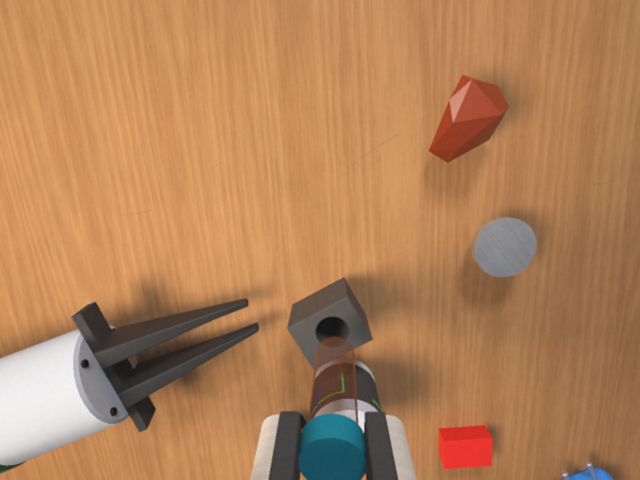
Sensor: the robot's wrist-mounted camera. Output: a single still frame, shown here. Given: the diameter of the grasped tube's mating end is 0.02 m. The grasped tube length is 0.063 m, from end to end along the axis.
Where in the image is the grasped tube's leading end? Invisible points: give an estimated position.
(335, 351)

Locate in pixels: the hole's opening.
(332, 332)

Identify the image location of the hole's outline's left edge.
(315, 332)

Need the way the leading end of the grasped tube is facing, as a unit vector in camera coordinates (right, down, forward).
[0.06, -0.30, 0.95]

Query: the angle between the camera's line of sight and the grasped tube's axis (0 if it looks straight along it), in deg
36°

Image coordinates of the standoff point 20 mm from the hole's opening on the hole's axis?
(333, 350)

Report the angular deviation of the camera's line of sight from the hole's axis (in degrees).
28°

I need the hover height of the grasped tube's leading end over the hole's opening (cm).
2.44 cm

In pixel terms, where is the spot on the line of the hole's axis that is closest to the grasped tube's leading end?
(333, 354)

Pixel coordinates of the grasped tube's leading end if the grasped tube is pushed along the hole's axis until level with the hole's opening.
(333, 329)

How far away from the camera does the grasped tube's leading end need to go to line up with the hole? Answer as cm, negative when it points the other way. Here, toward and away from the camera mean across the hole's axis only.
0.16

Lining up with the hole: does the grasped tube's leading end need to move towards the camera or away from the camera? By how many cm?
away, 0.16 cm

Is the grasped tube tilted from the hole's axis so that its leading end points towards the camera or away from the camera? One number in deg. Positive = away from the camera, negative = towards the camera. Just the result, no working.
-4

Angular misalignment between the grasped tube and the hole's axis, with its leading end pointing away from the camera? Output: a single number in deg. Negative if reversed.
-4

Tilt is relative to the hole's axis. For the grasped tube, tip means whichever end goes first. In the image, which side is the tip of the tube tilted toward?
Right
